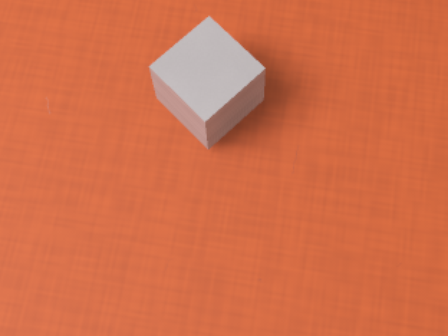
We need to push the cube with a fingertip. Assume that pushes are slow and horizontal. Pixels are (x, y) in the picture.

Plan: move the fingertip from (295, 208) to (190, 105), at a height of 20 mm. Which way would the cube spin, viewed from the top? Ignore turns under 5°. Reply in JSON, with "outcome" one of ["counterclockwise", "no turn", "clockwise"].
{"outcome": "clockwise"}
